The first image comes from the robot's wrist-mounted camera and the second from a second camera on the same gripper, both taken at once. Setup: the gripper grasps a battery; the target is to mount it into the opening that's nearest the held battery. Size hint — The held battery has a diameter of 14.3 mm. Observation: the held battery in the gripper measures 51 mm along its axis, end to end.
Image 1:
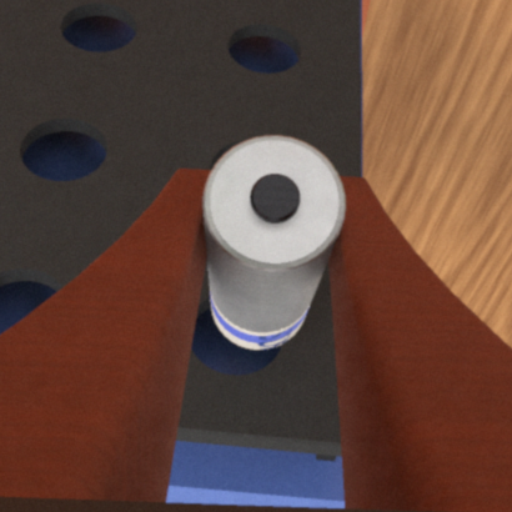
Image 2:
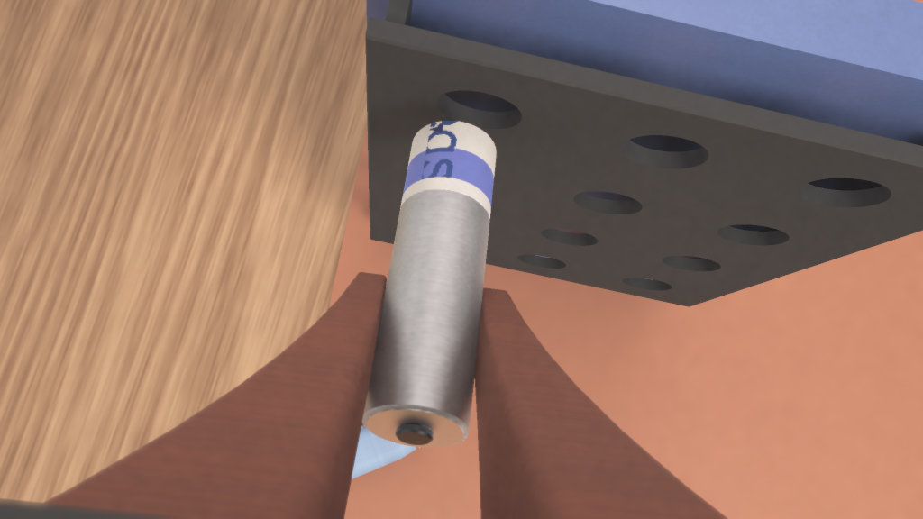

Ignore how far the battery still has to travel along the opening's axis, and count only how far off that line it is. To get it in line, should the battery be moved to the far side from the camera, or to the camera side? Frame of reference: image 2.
To the camera side, 0.9 mm.
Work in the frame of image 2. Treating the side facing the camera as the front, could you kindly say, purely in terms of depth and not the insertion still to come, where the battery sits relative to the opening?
Behind it
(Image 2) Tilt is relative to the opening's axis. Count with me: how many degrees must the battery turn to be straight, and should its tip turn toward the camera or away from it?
22 degrees, toward the camera.
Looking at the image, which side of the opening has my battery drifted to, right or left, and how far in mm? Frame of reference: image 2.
Left, 2.9 mm
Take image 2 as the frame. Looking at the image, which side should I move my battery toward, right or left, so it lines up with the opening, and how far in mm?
Right, 2.9 mm
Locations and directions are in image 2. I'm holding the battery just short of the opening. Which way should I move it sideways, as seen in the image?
Right.
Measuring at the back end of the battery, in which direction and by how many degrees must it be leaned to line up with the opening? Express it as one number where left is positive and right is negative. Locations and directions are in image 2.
+3°
